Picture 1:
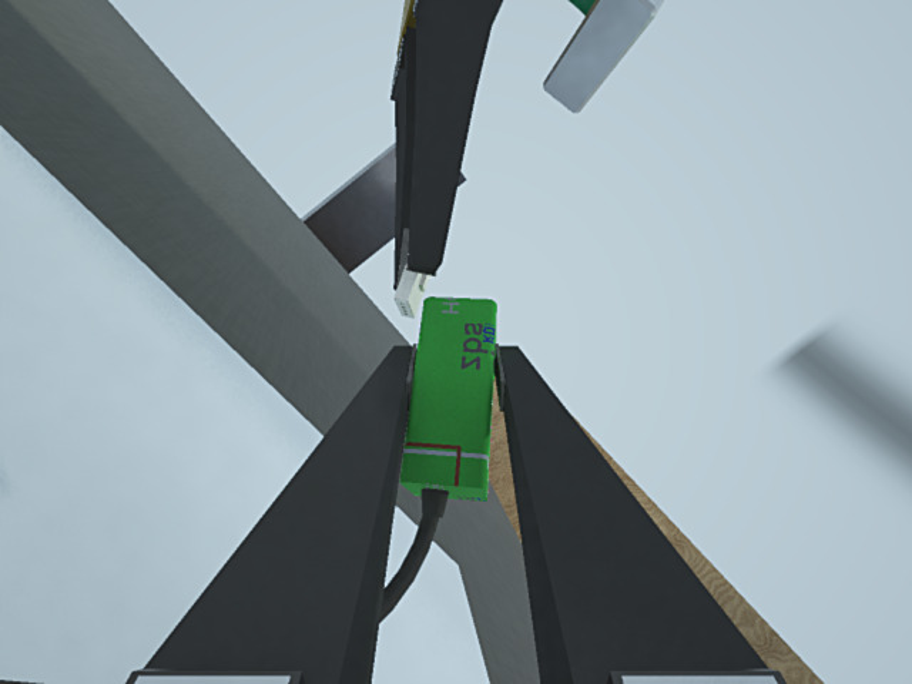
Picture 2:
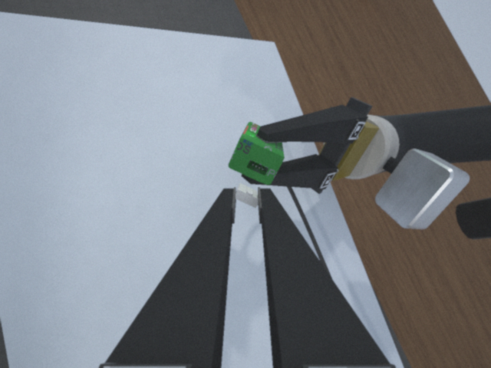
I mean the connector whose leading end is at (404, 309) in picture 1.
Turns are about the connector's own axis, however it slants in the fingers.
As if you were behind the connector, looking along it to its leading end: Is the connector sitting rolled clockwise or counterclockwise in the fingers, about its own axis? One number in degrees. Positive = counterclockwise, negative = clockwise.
-26
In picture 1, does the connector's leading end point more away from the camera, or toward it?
Toward
